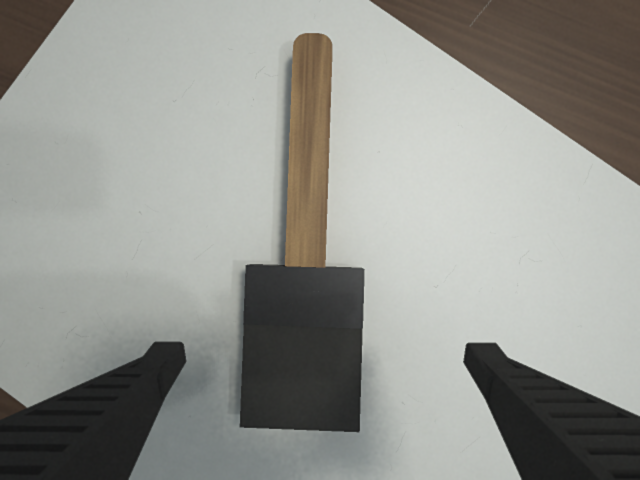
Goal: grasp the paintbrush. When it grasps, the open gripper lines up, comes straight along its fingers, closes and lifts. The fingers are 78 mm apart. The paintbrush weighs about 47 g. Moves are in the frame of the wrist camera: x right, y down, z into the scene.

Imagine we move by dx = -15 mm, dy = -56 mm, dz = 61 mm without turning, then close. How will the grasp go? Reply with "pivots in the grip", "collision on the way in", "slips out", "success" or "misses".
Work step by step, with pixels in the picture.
Open fingertips: (205, 187) and (375, 187)
Their height above the table: 8 mm
Way in: clear.
The fingers overlap it by 5 mm from their tips.
Width at the pads: 18 mm
Once gripped, the pads press on it head-on.
Weight: about 47 g
Center of mass: (305, 271)
The pads can hold that.
Answer: success
